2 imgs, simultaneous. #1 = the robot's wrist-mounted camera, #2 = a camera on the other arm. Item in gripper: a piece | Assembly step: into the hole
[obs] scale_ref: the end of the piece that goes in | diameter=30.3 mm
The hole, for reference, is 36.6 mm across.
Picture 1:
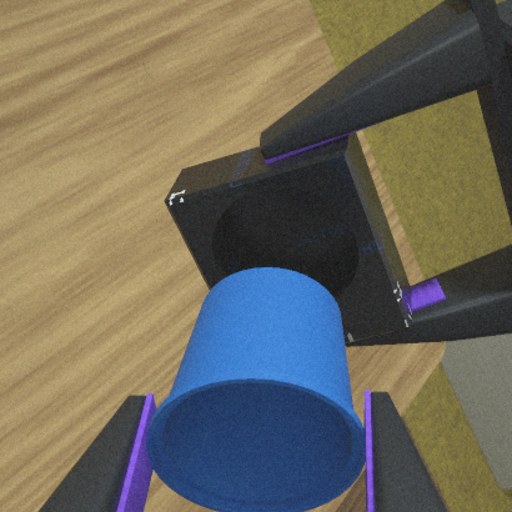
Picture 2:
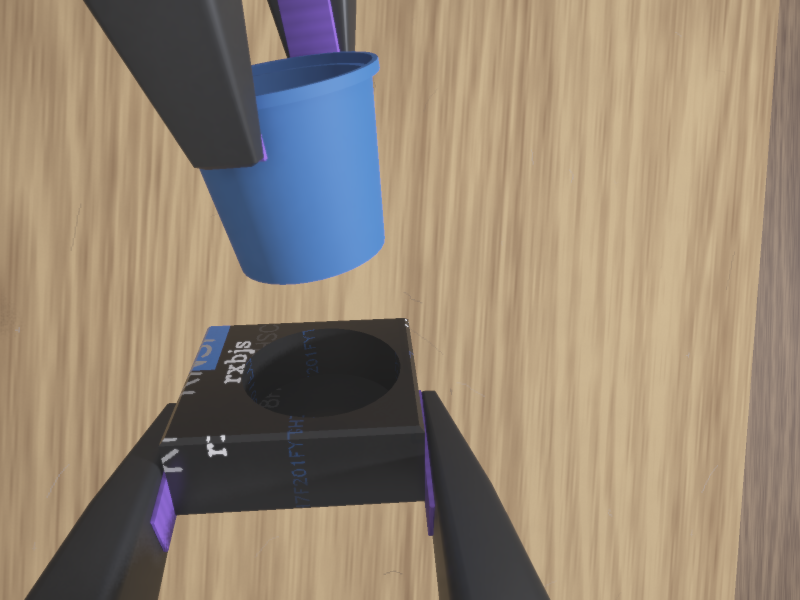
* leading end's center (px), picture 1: (271, 322)
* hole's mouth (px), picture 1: (285, 254)
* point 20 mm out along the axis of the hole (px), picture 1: (274, 298)
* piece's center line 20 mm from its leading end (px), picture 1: (264, 391)
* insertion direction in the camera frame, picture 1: [0.02, -0.53, 0.85]
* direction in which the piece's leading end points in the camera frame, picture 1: [-0.04, -0.63, 0.78]
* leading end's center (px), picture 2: (313, 249)
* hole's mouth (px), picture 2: (322, 368)
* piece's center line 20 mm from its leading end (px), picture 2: (290, 156)
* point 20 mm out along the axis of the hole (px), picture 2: (315, 291)
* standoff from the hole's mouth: 30.4 mm
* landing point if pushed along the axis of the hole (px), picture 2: (323, 370)
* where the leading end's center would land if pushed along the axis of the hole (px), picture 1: (288, 251)

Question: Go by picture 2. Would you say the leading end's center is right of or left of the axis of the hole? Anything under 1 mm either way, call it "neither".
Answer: neither

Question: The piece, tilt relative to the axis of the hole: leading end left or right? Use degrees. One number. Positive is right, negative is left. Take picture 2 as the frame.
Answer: 8

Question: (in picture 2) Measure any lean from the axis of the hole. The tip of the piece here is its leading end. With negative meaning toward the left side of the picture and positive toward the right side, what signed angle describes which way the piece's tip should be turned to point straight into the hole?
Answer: -8°

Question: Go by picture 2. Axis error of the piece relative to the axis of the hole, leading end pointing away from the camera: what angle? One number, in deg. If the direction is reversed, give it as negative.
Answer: 0

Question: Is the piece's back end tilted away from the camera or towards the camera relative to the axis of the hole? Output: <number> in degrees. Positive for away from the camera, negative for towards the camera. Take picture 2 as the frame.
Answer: 0

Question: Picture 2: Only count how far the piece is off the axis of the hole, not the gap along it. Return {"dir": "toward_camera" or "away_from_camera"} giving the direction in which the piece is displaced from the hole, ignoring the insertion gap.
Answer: {"dir": "toward_camera"}

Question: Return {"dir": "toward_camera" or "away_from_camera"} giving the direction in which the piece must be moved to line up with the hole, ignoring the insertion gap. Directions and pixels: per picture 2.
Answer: {"dir": "away_from_camera"}
